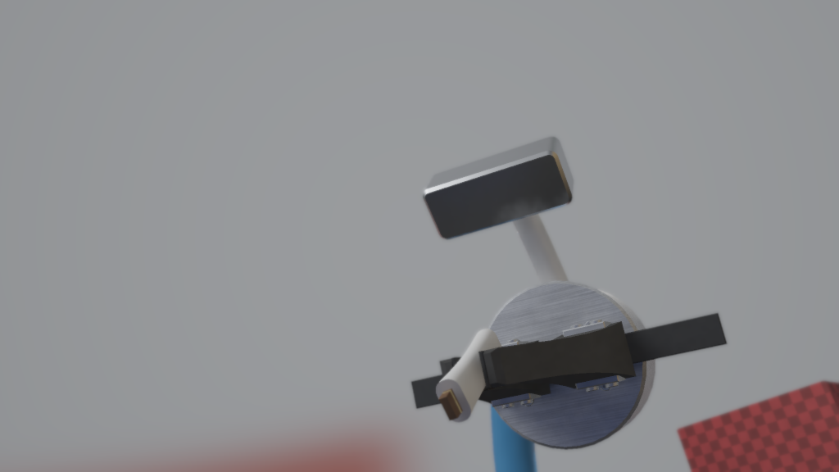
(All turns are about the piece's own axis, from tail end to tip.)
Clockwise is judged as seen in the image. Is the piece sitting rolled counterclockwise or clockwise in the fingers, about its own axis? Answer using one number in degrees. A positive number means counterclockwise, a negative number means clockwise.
8
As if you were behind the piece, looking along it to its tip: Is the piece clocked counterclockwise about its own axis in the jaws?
No
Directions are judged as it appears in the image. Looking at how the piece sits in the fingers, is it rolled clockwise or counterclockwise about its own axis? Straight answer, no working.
Counterclockwise
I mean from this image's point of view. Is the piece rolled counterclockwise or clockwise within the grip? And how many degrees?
Counterclockwise, 8°
